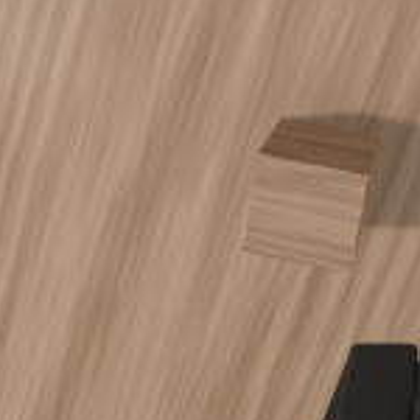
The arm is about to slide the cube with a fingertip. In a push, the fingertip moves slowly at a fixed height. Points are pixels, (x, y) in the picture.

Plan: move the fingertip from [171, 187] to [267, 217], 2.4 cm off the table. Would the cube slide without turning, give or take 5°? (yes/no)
no
